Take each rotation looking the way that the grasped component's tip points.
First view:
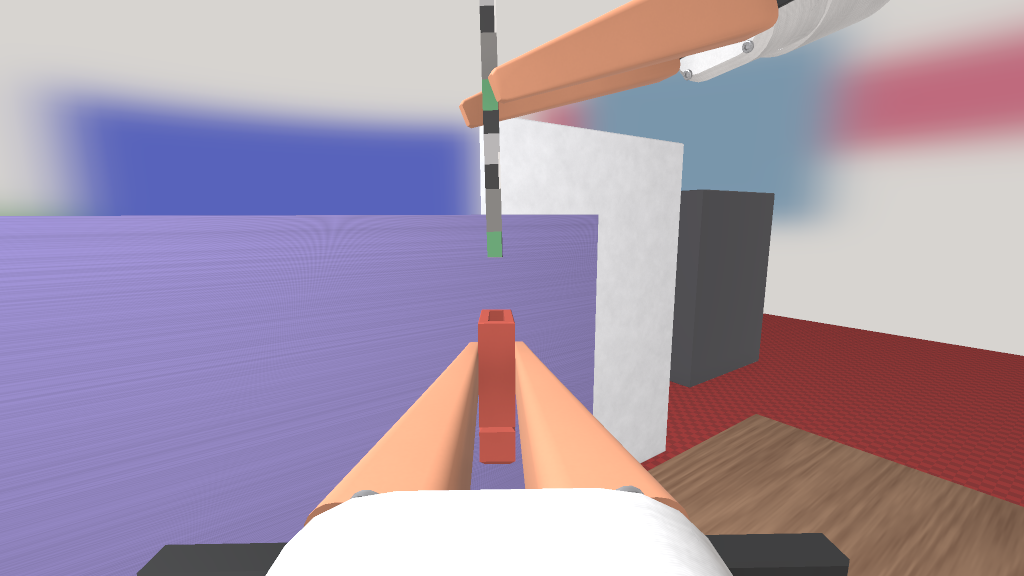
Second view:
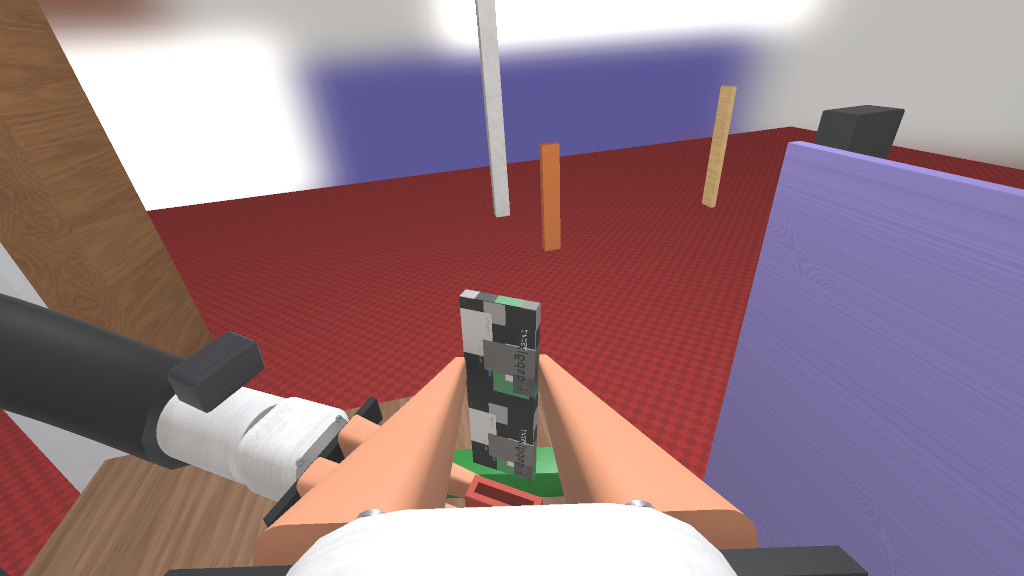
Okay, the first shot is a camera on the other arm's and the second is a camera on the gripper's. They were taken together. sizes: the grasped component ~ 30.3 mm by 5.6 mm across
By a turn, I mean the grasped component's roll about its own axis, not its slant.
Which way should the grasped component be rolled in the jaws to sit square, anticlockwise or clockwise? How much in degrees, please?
anticlockwise, 23°
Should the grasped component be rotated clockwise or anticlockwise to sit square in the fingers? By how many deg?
anticlockwise, 23°
